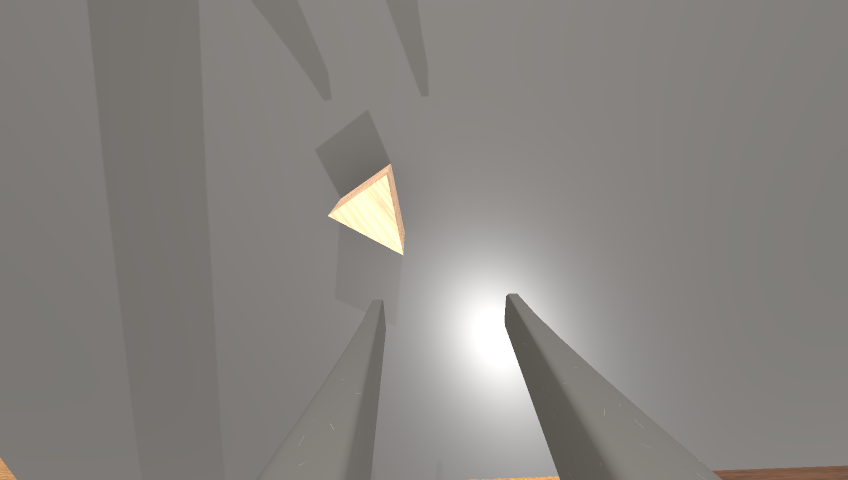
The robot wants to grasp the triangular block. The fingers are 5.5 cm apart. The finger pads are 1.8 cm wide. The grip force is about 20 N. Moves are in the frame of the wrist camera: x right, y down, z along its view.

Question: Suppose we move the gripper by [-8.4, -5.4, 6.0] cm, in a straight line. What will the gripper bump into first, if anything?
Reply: The triangular block

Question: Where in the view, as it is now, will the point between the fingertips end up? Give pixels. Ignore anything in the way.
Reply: [307, 206]

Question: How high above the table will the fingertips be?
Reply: 3.0 cm

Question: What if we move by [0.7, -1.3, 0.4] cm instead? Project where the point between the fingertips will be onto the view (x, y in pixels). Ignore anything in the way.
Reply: [458, 280]

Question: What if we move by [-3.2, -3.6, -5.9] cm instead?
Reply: [344, 228]
